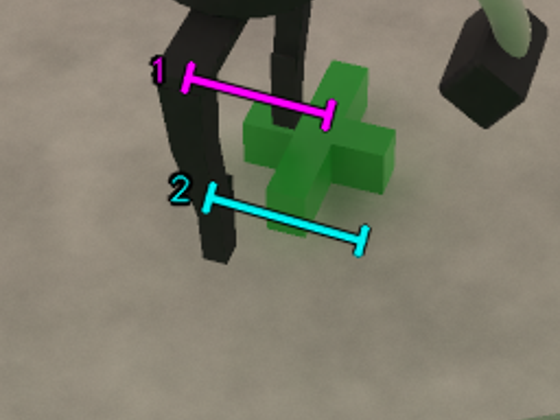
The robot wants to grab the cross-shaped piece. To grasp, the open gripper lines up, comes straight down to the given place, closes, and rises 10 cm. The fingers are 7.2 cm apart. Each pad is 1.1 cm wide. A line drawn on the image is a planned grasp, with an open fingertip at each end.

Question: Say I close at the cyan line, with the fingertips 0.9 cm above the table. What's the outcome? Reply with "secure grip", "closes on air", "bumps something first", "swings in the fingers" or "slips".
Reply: secure grip
